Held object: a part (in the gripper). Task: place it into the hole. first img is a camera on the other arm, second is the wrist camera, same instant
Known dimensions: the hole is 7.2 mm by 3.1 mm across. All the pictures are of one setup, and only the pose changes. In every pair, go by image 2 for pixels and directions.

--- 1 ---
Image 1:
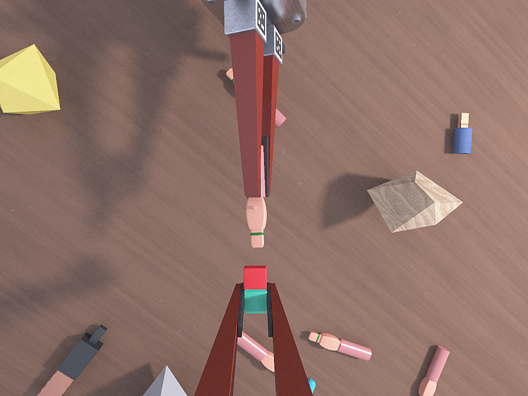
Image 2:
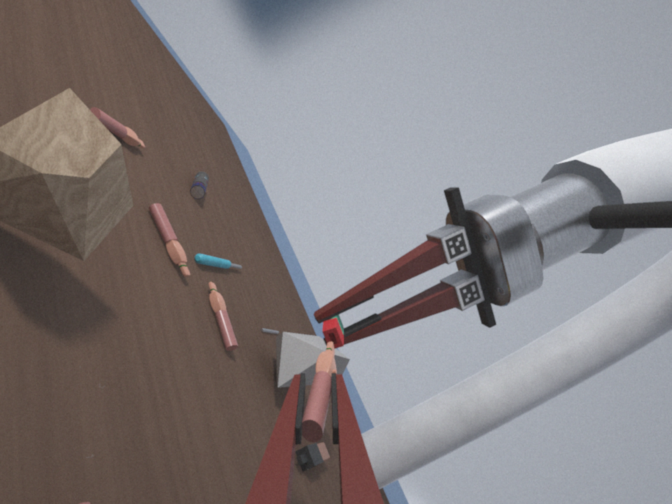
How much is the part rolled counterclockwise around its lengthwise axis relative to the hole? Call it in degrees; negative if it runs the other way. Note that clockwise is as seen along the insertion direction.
-10

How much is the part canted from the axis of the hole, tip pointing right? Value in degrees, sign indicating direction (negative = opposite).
6

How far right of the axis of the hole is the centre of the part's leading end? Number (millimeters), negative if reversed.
-1

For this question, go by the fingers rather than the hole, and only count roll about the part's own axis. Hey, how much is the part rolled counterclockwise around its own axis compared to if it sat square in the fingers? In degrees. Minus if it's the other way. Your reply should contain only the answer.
11

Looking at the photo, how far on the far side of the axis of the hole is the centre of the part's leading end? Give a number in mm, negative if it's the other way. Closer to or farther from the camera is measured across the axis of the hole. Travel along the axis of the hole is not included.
-1

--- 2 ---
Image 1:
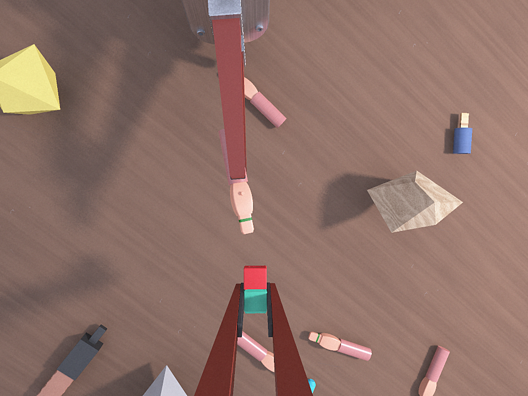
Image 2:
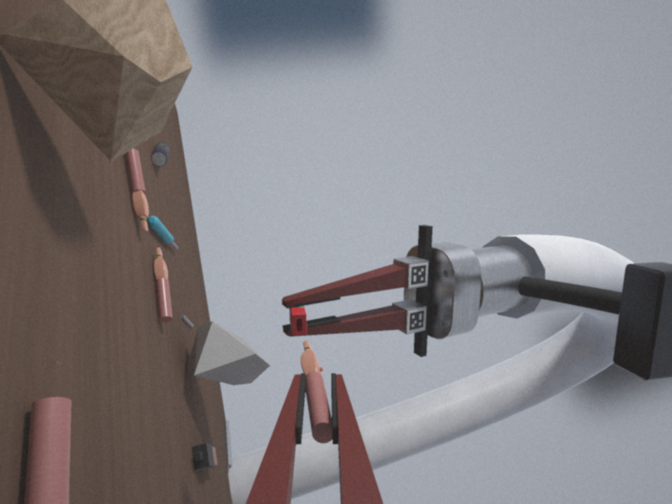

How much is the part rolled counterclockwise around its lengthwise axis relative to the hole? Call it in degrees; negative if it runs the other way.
18

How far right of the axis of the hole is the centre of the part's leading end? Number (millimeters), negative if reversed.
1

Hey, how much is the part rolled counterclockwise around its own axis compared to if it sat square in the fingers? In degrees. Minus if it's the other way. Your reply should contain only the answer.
17

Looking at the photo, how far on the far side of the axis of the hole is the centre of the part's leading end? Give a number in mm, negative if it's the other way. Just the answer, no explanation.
4

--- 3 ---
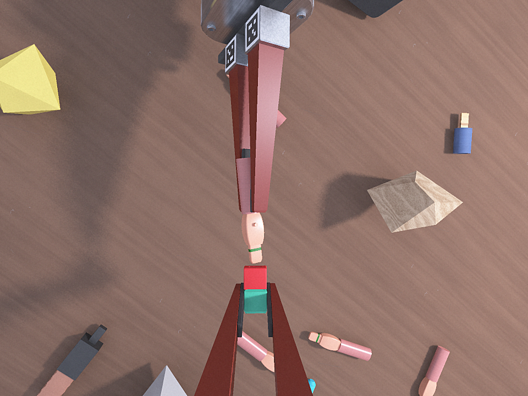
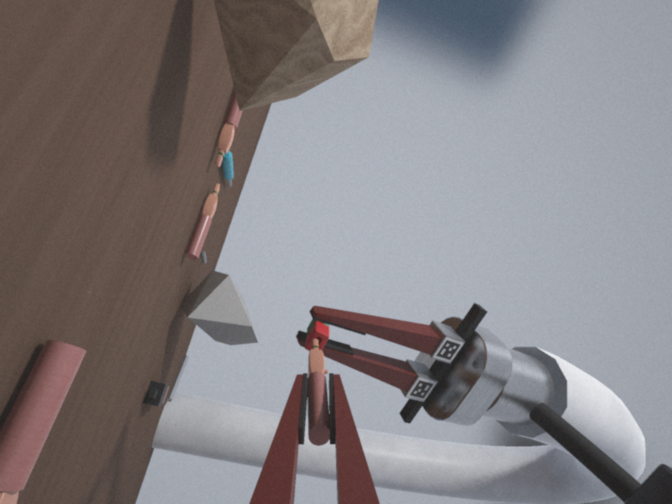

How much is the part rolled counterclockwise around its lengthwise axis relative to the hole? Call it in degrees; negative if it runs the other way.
25

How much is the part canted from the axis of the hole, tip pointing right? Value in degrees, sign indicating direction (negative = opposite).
-4

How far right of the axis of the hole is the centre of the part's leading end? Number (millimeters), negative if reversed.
-1

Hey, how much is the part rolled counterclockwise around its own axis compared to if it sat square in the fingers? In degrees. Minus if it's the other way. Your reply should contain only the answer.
-3

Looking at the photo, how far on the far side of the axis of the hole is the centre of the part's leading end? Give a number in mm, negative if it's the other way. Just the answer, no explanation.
-1
